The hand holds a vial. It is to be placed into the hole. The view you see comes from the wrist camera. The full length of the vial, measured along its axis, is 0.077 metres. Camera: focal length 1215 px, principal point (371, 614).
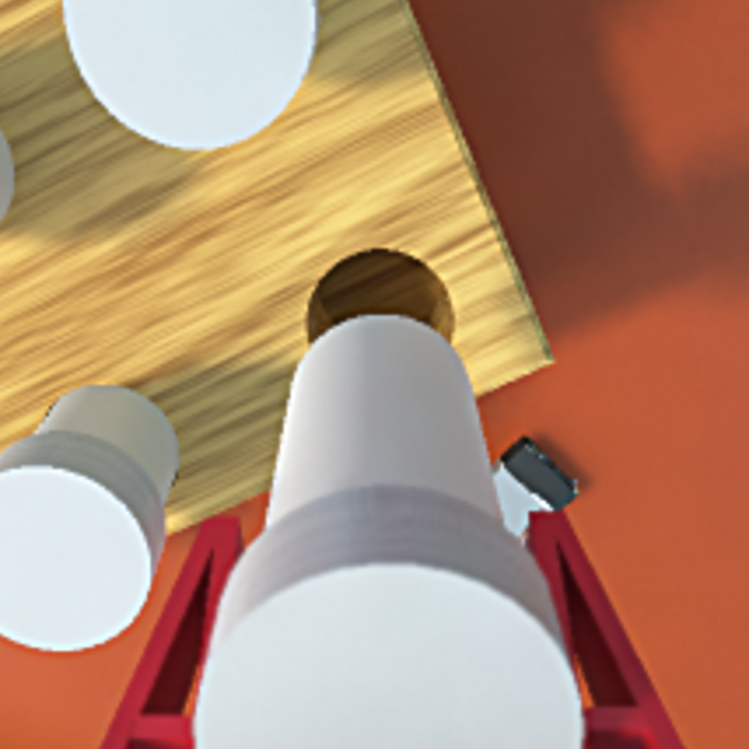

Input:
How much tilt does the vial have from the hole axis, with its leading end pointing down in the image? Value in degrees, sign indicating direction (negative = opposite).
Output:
0.0
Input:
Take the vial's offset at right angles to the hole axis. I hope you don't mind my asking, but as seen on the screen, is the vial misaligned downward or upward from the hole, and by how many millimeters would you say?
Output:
Upward, 1.3 mm
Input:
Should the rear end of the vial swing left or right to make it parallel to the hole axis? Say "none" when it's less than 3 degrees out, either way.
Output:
none
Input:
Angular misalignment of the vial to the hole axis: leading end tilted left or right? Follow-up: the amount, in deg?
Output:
0.0 degrees
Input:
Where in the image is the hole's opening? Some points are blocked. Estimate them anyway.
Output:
(380, 324)
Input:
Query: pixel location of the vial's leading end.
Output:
(381, 402)
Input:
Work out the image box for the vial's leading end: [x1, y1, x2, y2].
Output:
[300, 321, 463, 479]
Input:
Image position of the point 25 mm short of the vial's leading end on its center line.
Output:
(383, 474)
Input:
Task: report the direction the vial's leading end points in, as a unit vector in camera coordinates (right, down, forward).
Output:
[0.00, -0.47, 0.88]
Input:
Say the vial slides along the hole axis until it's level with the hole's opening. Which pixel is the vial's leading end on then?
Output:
(379, 316)
